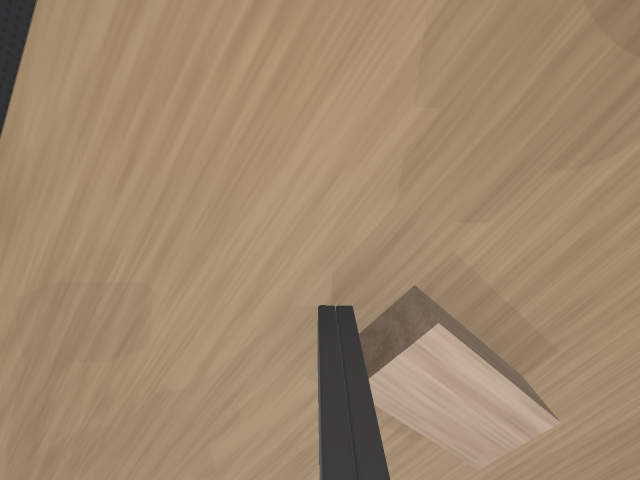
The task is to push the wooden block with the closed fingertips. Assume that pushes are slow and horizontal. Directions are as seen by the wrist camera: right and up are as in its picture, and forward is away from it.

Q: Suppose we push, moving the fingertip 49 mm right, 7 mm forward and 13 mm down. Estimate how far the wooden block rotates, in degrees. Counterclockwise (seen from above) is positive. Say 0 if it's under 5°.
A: -14
